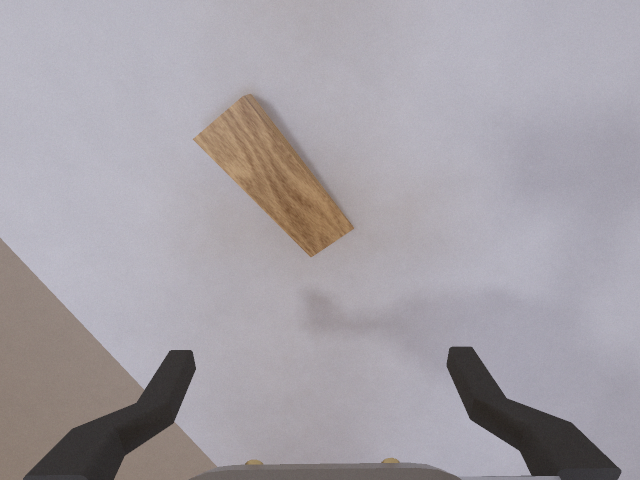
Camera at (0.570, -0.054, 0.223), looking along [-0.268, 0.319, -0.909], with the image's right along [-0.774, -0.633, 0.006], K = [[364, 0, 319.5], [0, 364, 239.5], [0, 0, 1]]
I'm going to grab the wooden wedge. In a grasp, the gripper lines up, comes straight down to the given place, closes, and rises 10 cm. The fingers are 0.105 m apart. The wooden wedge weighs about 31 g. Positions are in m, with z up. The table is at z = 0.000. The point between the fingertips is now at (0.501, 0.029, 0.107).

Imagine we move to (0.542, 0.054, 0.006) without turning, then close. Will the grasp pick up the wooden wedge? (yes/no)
no

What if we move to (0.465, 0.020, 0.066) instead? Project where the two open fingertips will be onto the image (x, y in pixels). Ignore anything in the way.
(284, 327) and (480, 324)

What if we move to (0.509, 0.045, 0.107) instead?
(157, 372) and (405, 369)

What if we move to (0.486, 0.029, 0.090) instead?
(232, 349) and (457, 347)

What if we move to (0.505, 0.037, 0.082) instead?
(194, 328) and (413, 326)

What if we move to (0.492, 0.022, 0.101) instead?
(224, 349) and (469, 346)

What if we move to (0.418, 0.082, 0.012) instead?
(290, 365) and (428, 363)

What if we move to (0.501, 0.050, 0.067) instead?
(197, 330) and (394, 327)

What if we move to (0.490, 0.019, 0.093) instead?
(235, 336) and (470, 334)
